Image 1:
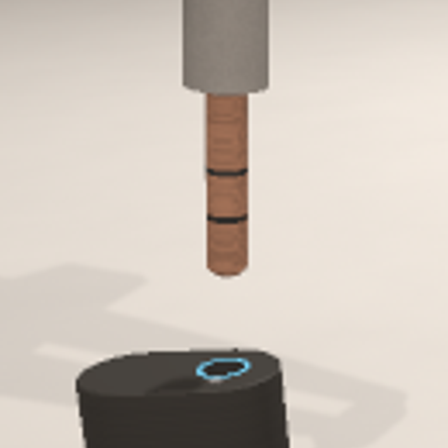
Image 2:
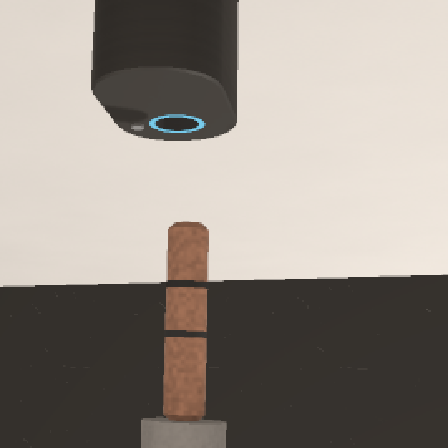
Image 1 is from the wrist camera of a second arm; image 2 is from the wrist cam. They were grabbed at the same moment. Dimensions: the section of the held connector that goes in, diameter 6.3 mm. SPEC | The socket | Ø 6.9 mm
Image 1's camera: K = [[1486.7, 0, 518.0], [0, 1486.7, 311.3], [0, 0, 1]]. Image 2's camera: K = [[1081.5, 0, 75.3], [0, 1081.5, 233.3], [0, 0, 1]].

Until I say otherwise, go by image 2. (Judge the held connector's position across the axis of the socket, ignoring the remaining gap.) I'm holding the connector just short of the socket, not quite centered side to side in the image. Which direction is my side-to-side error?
Rightward.
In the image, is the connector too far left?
No
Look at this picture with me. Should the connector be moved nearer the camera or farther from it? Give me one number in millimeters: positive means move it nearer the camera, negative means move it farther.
+1.6 mm
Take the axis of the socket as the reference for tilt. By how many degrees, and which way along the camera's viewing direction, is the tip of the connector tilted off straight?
6° toward the camera
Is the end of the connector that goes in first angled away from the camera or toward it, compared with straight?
toward
